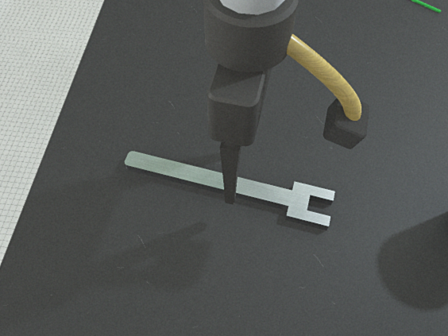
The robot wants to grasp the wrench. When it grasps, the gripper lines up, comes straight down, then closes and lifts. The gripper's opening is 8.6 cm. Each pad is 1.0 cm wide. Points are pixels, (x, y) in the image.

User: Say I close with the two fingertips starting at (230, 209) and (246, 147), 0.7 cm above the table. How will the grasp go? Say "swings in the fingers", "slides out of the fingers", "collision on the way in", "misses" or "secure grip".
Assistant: secure grip
